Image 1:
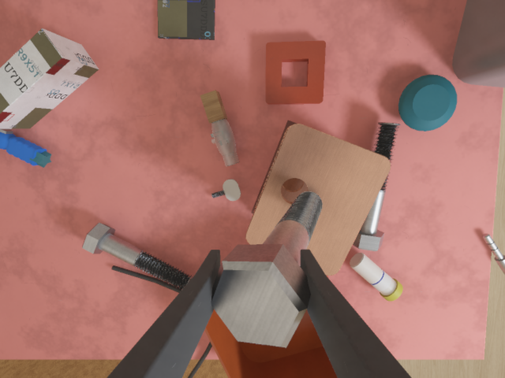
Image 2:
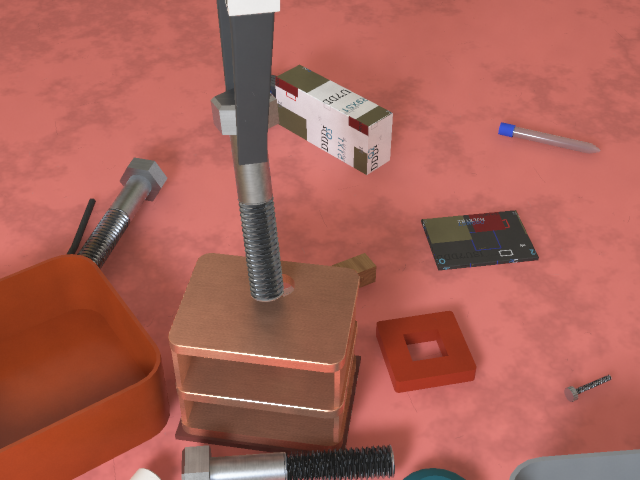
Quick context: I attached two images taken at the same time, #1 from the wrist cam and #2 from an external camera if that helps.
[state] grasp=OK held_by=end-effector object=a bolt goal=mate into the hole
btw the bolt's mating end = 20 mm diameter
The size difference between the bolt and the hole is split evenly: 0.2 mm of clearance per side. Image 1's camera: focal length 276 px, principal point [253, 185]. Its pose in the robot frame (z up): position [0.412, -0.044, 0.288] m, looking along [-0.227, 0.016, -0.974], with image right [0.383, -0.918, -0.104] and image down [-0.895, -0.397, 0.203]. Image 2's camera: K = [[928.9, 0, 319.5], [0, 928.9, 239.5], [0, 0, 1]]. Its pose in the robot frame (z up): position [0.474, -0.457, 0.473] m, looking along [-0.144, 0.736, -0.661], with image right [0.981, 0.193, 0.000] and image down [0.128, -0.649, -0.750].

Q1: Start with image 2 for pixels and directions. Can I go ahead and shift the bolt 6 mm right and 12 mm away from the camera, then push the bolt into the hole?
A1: Not yet. Swing the bolt's tail end 4° right and 13° toward the camera, pivoting on its tip. Then make that move, and push it straight in.
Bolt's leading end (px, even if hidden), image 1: [309, 203]
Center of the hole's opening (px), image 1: [294, 191]
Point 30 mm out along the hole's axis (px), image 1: [296, 201]
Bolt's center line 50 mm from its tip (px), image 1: [295, 228]
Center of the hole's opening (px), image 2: [278, 285]
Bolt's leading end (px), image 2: [267, 293]
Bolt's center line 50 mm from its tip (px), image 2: [258, 217]
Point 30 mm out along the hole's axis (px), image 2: [276, 247]
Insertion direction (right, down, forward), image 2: [0.00, 0.75, 0.66]
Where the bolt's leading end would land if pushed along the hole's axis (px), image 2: [267, 299]
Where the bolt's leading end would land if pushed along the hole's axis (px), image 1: [308, 201]
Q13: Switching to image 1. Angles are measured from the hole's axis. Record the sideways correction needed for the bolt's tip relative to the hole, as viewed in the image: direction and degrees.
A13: Left, 14°
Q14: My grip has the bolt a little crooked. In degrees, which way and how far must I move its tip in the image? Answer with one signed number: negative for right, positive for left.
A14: 14°
